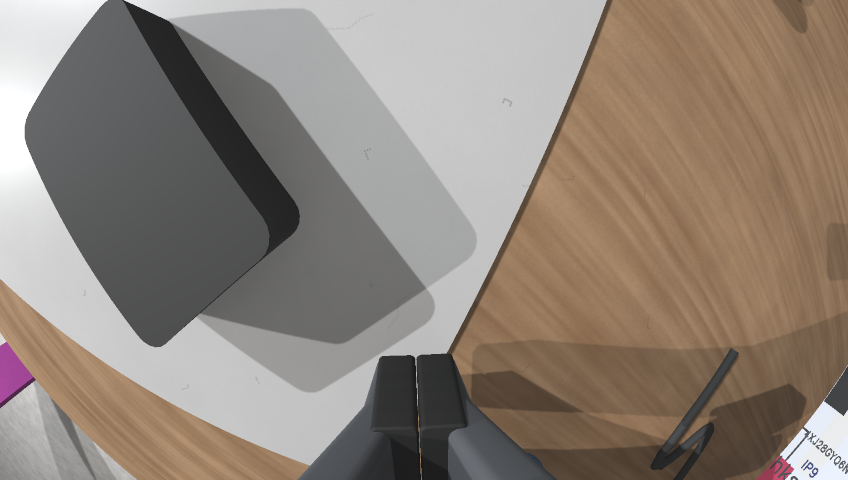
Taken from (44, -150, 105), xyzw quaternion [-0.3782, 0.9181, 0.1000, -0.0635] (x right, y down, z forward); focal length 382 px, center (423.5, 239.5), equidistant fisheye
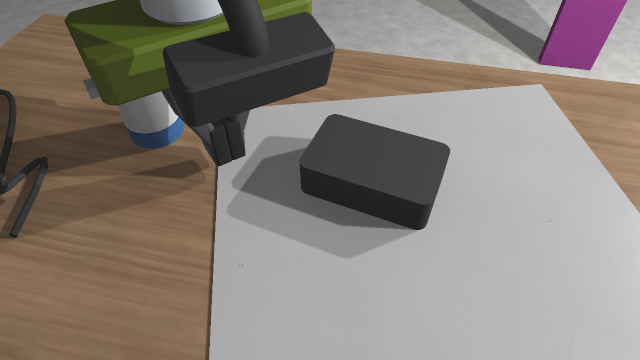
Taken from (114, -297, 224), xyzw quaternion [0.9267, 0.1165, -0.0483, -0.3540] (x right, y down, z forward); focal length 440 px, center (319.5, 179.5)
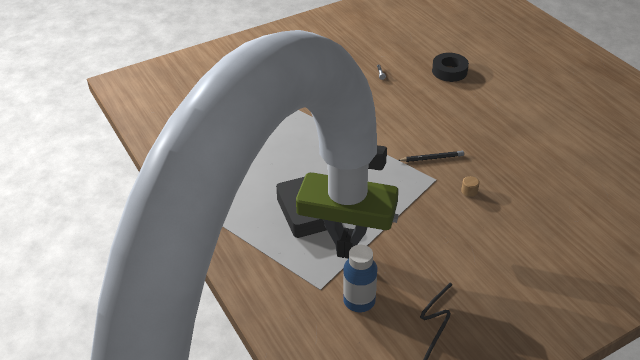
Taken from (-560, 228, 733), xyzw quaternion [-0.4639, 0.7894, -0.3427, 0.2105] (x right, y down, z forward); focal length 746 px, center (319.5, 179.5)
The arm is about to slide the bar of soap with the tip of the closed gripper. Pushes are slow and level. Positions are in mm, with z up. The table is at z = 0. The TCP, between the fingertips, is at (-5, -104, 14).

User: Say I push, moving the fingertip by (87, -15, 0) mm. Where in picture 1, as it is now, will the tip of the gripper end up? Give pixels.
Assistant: (217, 135)

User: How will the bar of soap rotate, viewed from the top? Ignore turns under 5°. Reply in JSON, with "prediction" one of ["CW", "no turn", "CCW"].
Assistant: {"prediction": "CCW"}

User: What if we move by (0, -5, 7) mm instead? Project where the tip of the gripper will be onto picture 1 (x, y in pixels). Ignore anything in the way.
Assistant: (432, 394)

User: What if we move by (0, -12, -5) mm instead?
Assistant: (446, 356)

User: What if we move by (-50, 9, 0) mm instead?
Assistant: (501, 476)
